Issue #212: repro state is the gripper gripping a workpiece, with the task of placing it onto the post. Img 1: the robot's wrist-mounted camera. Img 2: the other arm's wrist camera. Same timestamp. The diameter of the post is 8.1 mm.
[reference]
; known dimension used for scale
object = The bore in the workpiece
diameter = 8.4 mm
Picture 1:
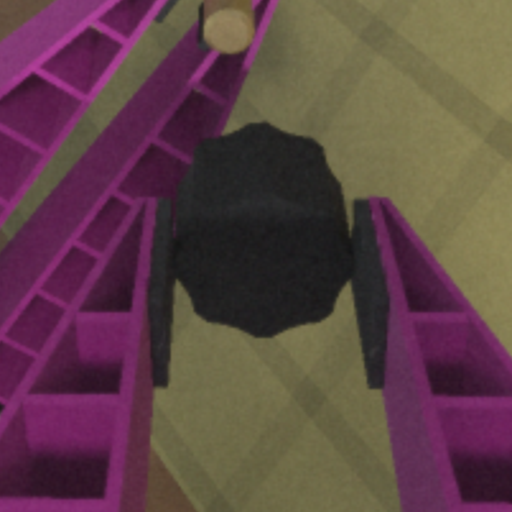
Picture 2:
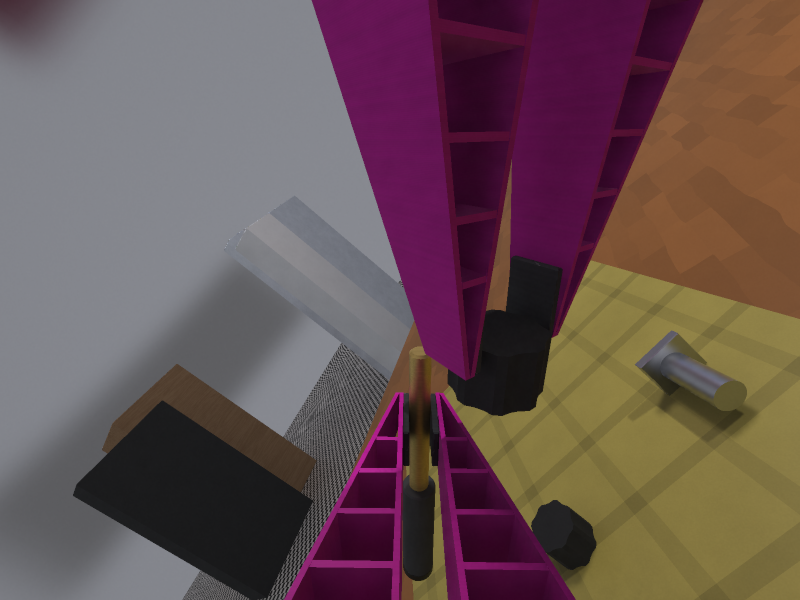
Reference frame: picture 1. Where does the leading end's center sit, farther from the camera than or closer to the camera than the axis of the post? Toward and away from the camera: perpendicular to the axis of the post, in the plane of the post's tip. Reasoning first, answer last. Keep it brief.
Picture 1: leading end at (259, 190), post at (228, 34)
Picture 2: leading end at (493, 385), post at (420, 350)
Let g be the gap along the axis, d the offset away from picture 1's camera, and s the offset to the right in picture 1
s ≈ 3.7 mm
In picture 1 it looks 26.5 mm out along the axis: 0.48 g + 0.88 d - 0.02 s = 26.5
In picture 2 it looks -10.0 mm out along the axis: 0.86 g - 0.39 d + 0.33 s = -10.0
Solving: g = 0.5 mm, d = 29.9 mm
=> Farther

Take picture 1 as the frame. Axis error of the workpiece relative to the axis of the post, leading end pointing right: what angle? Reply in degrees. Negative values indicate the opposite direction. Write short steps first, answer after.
Leading end at (259, 190)
10 mm back along its center line: (261, 229)
If it were straight, that would be at (261, 229)
The difference has a component of 0.5 px left
At about 6.21 px/mm, that's 0.5 / 6.21 = 0.1 mm
Its back end leans asin(0.1 / 10) = 1° that way, so its leading end points right
=> +1

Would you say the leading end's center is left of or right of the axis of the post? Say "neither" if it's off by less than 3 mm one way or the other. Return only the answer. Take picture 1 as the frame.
Right
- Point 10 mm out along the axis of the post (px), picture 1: (229, 66)
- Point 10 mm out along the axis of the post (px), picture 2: (420, 325)
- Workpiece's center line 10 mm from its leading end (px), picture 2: (496, 357)
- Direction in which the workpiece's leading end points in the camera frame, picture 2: [0.02, 0.91, 0.41]
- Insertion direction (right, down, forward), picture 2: [0.01, 0.91, 0.41]
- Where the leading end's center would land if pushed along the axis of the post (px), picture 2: (493, 387)
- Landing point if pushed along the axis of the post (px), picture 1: (259, 188)

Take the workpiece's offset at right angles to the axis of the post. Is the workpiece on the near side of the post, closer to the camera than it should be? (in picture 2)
Yes
